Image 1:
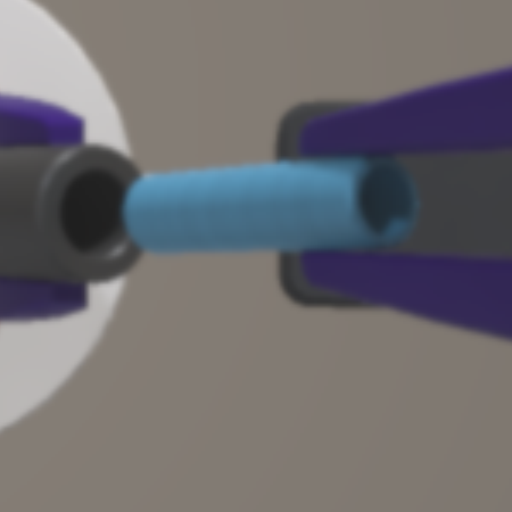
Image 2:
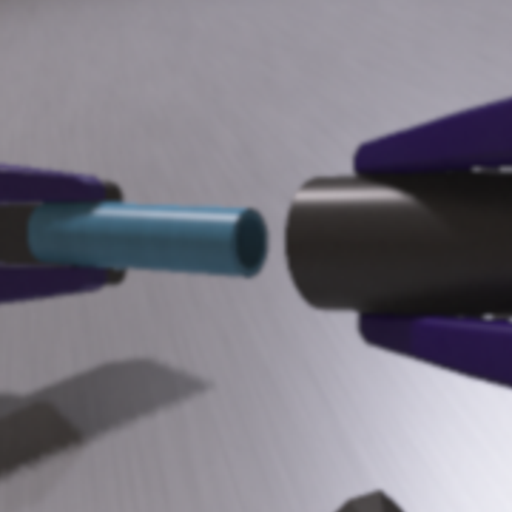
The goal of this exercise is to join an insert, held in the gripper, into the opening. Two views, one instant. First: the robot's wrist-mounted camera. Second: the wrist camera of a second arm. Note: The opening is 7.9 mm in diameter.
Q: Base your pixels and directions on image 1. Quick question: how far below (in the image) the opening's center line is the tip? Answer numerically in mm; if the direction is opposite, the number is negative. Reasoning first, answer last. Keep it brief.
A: Tip at (157, 214), opening at (98, 213)
Gap along the axis ≈ 6.3 mm
Pushed straight in, it lands at (112, 213)
Its miss has a component of 0.6 px up in the image
Scale that way ≈ 11.09 px/mm
Offset = 0.6 / 11.09 = 0.1 mm
Answer: -0.1
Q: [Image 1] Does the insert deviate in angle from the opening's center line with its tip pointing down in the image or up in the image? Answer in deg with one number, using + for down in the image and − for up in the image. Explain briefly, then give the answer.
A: Tip at (157, 214)
20 mm back along its center line: (329, 204)
If it were straight, that would be at (326, 216)
The difference has a component of 12.9 px up in the image
At about 13.25 px/mm, that's 12.9 / 13.25 = 1.0 mm
Its rear end leans asin(1.0 / 20) = 3° that way, so its tip points down in the image
Answer: 3
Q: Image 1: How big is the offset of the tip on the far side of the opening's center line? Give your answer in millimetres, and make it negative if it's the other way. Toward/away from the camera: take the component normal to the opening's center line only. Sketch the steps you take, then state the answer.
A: Image 1: tip at (157, 214), opening at (98, 213)
Image 2: tip at (250, 243), opening at (318, 243)
Let g be the gap along the axis, d the offset away from image 1's camera, and s the offset downward in image 1
s ≈ -0.1 mm
In image 1 it looks 5.0 mm out along the axis: 0.59 g + 0.81 d = 5.0
In image 2 it looks 6.3 mm out along the axis: 0.87 g + 0.49 d - 0.01 s = 6.3
Solving: g = 6.4 mm, d = 1.5 mm
Answer: 1.5
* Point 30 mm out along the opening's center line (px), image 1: (347, 217)
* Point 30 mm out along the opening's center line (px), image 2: (70, 243)
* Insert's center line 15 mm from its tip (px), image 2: (123, 236)
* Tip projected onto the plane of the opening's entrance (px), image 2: (309, 243)
